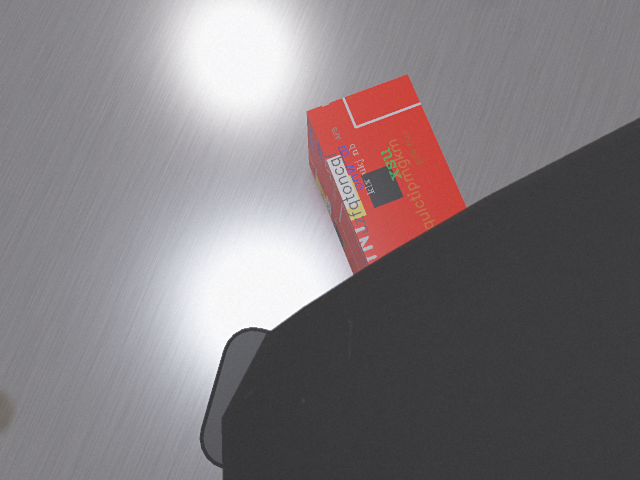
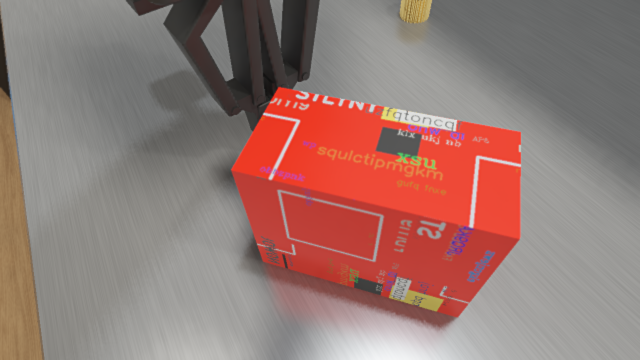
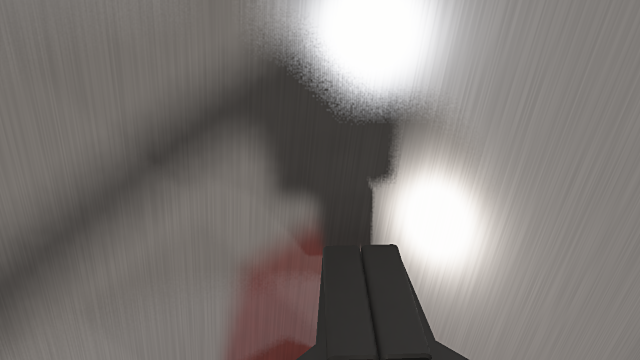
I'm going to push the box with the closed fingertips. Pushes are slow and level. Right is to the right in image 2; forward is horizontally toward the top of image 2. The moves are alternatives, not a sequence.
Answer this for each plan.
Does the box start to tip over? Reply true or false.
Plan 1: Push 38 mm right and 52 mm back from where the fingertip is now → false
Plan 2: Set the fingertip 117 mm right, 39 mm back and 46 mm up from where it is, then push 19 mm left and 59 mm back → false
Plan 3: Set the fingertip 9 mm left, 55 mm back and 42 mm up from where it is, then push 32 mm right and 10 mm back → false
